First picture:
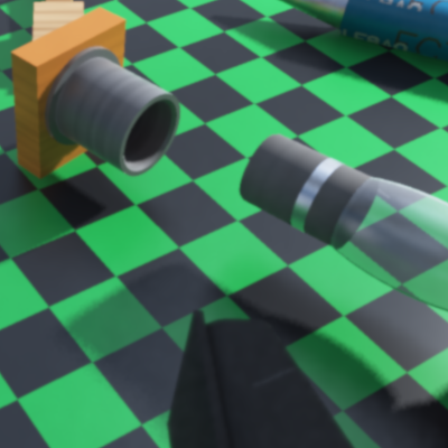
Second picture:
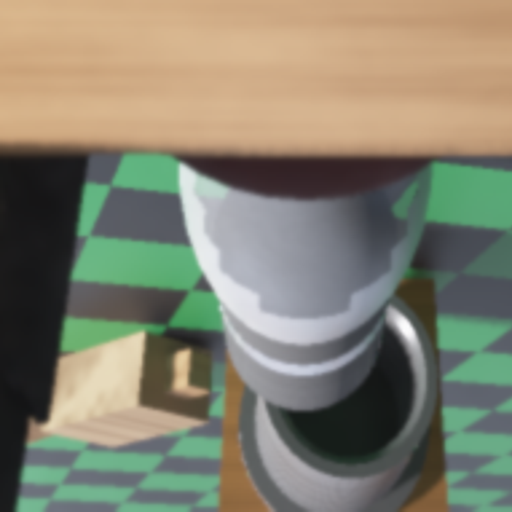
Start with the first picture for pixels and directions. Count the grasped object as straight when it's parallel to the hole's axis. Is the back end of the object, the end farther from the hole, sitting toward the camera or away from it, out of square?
Away from it

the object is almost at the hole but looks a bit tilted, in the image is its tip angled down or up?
its tip is angled down.

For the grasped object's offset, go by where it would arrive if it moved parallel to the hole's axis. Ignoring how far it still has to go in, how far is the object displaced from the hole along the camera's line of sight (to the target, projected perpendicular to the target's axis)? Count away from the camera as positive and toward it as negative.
+3.8 mm

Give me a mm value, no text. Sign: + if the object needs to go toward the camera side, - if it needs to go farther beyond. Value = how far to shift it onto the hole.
3.8

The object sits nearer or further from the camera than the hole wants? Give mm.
Further, 3.8 mm.

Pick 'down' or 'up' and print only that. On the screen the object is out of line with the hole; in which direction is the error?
up

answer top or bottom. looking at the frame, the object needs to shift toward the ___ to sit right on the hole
bottom
